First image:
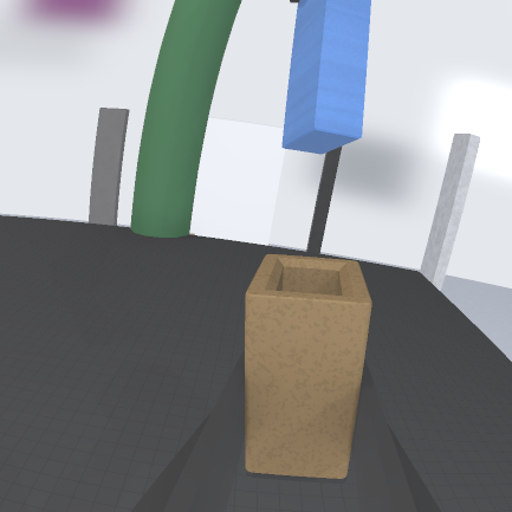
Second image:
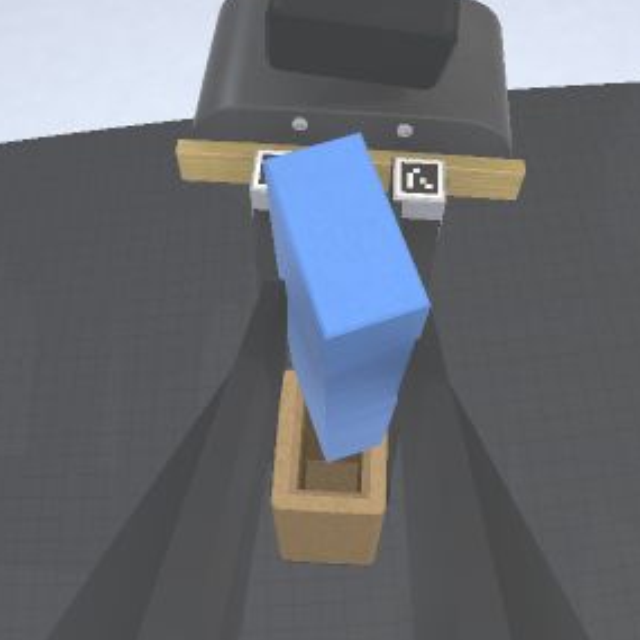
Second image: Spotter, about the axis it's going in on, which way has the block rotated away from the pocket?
Counterclockwise
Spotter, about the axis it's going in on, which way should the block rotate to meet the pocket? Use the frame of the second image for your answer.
Clockwise
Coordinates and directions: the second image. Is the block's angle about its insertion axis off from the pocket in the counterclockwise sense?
Yes.
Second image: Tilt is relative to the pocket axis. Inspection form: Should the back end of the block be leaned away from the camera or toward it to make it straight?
The back end should be leaned 13° away from the camera.
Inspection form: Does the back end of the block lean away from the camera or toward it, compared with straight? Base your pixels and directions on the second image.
The back end leans 13° toward the camera.
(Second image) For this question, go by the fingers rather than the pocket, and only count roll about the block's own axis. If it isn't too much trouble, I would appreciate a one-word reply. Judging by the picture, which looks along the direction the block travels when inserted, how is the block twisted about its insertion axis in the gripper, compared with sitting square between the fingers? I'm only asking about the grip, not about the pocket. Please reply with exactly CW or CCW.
CCW
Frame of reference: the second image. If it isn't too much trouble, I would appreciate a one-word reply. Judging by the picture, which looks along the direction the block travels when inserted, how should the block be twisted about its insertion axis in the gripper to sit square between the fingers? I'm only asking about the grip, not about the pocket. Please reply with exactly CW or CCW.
CW
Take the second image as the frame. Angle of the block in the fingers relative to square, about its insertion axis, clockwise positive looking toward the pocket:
-22°
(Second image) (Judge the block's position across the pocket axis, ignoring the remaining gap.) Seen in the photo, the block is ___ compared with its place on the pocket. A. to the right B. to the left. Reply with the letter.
A
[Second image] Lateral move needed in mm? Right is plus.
-0.7 mm
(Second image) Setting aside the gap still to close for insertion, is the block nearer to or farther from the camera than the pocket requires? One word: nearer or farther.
nearer
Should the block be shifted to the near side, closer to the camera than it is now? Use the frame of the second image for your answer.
No
